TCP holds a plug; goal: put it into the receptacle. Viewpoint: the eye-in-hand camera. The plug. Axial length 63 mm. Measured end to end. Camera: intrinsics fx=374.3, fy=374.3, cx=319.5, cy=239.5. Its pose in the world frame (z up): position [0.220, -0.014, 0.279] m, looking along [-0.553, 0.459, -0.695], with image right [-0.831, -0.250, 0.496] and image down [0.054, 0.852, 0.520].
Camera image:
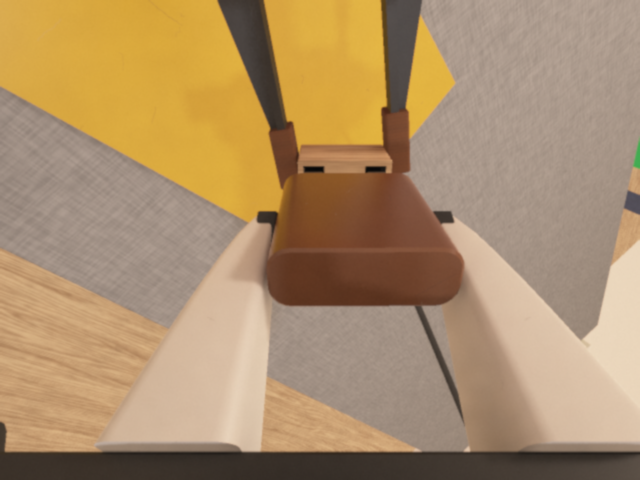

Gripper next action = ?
It's lined up and straight, so push it straight in.

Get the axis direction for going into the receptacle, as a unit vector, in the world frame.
[-0.51, 0.00, -0.86]

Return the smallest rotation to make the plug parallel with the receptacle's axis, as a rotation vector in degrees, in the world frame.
[0, 0, 0]

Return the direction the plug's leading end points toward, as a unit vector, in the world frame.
[-0.51, 0.00, -0.86]

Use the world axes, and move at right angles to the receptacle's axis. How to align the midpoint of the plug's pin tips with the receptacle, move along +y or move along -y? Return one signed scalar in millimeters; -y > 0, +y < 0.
0.4

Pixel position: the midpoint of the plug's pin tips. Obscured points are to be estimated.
(344, 177)

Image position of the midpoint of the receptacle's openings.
(344, 173)

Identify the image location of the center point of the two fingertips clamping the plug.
(353, 223)

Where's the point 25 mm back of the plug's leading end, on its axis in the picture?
(350, 205)

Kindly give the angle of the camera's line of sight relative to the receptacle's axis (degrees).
19°

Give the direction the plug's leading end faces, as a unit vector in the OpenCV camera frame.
[-0.01, -0.48, 0.88]

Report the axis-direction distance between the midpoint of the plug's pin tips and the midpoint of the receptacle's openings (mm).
3.5 mm

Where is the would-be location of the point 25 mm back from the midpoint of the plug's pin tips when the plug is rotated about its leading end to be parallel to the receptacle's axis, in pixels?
(349, 205)

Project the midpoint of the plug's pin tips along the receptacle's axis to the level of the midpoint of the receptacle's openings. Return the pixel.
(344, 174)
